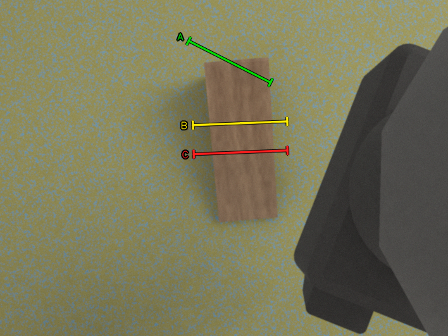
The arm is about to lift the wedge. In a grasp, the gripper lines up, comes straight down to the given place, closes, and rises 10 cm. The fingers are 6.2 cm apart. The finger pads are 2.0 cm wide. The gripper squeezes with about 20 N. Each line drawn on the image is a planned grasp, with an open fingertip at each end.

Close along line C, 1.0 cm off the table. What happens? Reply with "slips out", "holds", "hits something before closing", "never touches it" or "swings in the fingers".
holds
